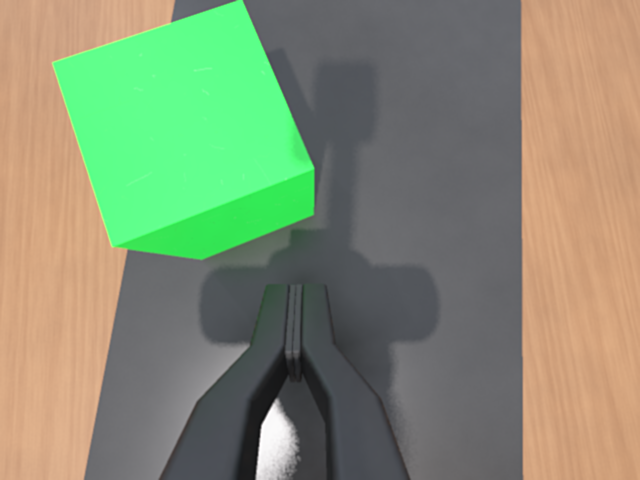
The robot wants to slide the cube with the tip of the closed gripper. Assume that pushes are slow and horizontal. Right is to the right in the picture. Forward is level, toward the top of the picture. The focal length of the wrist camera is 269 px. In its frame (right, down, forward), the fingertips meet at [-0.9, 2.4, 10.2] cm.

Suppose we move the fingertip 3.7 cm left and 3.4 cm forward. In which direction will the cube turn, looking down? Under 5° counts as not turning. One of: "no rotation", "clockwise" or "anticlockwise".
clockwise
